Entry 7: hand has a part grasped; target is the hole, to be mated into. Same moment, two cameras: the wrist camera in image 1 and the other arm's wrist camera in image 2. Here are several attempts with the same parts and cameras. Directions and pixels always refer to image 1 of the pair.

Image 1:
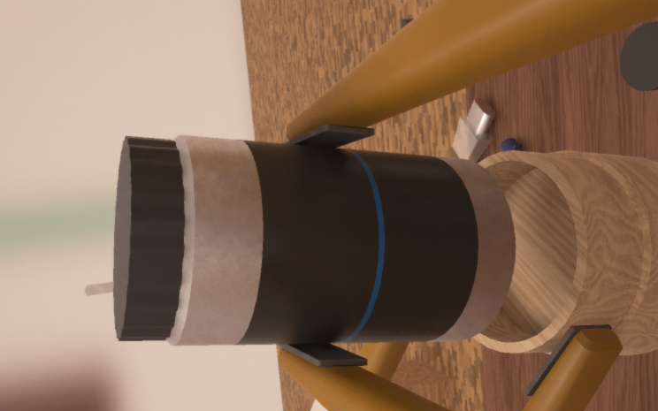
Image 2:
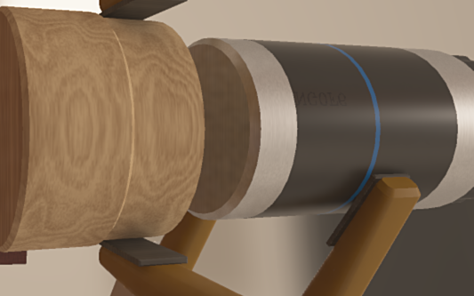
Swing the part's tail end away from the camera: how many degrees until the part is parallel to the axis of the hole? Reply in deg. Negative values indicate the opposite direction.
0

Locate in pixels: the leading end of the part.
(453, 249)

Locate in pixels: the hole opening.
(500, 251)

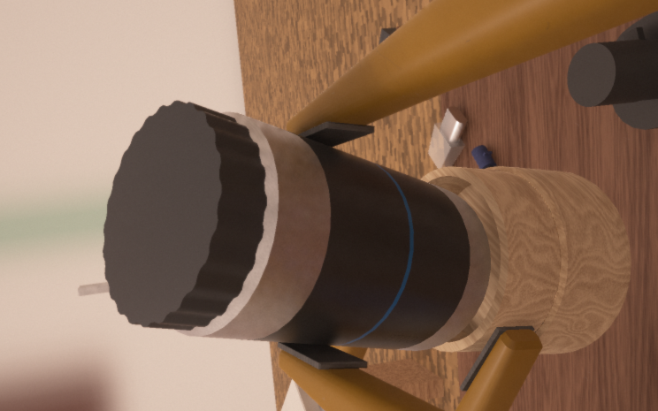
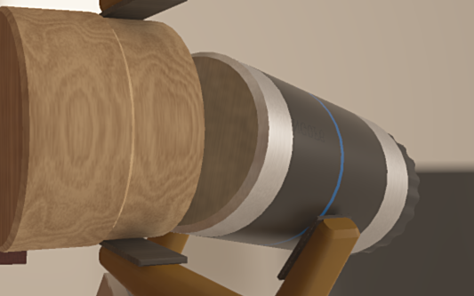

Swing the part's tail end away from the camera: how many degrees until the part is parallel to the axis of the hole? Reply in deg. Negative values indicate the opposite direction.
21

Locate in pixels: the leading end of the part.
(414, 267)

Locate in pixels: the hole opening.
(440, 258)
